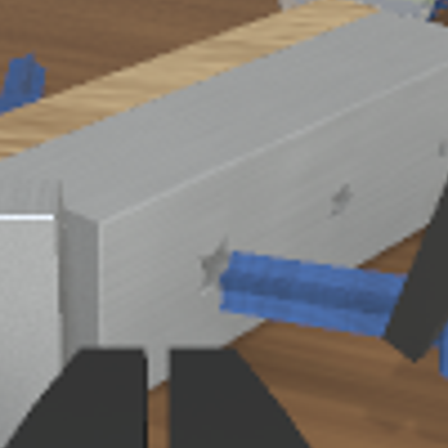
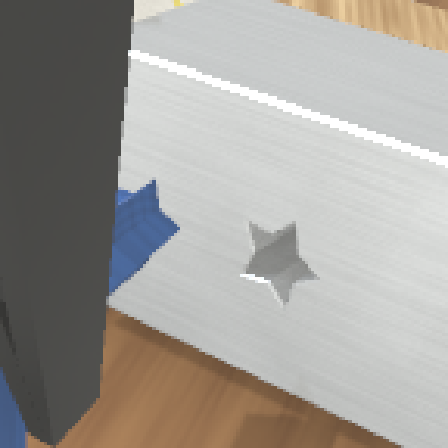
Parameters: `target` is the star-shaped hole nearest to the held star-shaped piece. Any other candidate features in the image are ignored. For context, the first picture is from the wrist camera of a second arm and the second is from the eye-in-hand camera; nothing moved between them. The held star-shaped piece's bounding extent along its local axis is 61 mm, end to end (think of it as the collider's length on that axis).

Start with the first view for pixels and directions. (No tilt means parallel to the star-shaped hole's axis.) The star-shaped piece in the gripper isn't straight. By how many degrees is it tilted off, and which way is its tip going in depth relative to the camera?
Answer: 10°, tip toward the camera

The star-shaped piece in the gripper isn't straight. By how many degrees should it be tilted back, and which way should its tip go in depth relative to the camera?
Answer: 10°, tip away from the camera

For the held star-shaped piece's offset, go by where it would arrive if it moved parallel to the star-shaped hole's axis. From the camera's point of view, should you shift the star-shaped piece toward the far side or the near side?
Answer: The far side

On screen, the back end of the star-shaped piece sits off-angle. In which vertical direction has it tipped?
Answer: Up
